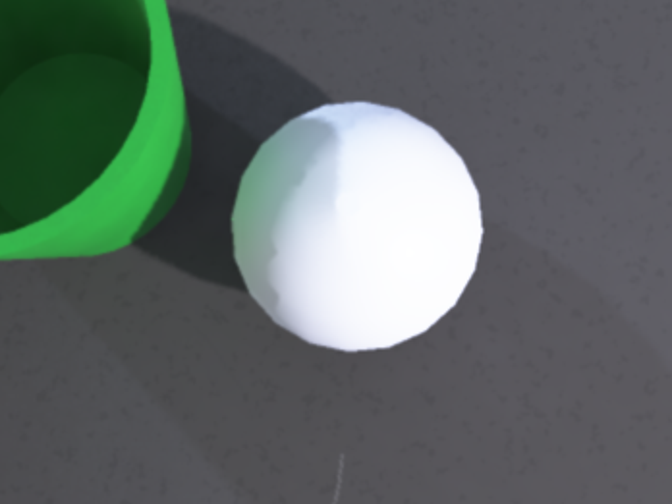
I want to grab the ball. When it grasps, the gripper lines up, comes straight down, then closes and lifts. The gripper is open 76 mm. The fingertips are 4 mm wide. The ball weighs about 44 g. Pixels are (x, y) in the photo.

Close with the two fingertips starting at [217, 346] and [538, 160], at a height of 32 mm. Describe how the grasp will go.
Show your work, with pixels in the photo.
Way in: clear.
The fingers overlap it by 19 mm from their tips.
Width at the pads: 48 mm
Once gripped, the pads press on it about 15° from head-on.
Weight: about 44 g
Center of mass: [357, 226], 8 mm horizontally from the middle of where it's gripped
The pads can hold that.
Answer: It's held firmly, and lifts cleanly.
